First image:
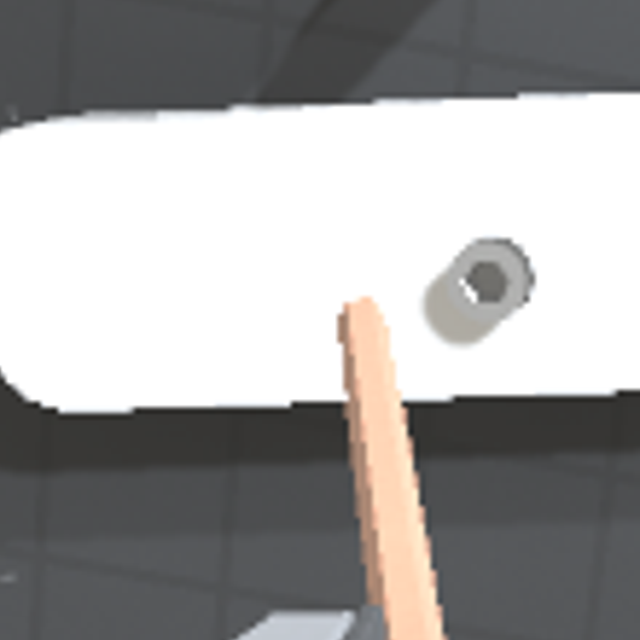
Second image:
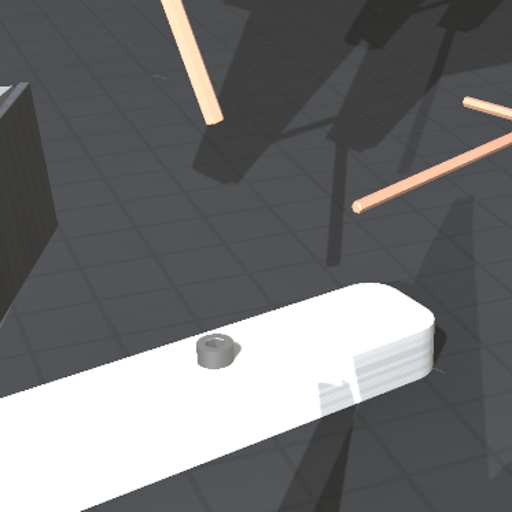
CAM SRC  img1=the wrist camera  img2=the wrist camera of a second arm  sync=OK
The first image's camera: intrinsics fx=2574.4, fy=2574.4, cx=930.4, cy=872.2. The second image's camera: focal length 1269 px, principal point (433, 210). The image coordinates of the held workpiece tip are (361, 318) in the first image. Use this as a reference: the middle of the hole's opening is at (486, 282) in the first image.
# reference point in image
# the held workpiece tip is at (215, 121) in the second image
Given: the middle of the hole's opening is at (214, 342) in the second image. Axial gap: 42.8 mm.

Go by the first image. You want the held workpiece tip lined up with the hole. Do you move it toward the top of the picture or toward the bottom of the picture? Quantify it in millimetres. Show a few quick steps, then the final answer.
Tip at (361, 318), hole at (486, 282)
Gap along the axis ≈ 42.8 mm
Pushed straight in, it lands at (483, 235)
Its miss has a component of 46.8 px toward the top of the picture
Scale that way ≈ 12.71 px/mm
Offset = 46.8 / 12.71 = 3.7 mm
Answer: Down, 3.7 mm
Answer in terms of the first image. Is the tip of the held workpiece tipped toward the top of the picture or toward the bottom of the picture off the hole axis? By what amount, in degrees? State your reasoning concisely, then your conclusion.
Tip at (361, 318)
30 mm back along its center line: (384, 476)
If it were straight, that would be at (234, 404)
The difference has a component of 76.0 px toward the bottom of the picture
At about 18.43 px/mm, that's 76.0 / 18.43 = 4.1 mm
Its tail end leans asin(4.1 / 30) = 8° that way, so its tip points toward the top of the picture
Answer: Up, 8°
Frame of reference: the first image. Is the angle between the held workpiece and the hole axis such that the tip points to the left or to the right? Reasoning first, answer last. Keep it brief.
Tip at (361, 318)
30 mm back along its center line: (384, 476)
If it were straight, that would be at (234, 404)
The difference has a component of 138.5 px to the right
At about 18.38 px/mm, that's 138.5 / 18.38 = 7.5 mm
Its tail end leans asin(7.5 / 30) = 14° that way, so its tip points to the left
Answer: Left
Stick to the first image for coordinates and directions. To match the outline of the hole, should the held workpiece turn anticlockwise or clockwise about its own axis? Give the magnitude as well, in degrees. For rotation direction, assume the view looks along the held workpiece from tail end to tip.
Unclear from this view: somewhere between 12° clockwise and 17° anticlockwise. A closer look or another angle would help.
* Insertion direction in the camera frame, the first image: [0.02, -0.36, 0.93]
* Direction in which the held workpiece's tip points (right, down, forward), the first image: [-0.23, -0.47, 0.85]
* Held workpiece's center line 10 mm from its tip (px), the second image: (194, 64)
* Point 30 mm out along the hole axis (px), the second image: (207, 186)
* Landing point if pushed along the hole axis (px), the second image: (224, 351)
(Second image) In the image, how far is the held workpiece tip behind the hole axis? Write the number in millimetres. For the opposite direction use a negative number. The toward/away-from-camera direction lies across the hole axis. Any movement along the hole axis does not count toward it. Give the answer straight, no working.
-3.3
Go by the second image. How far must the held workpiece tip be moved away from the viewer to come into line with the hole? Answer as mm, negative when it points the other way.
3.3
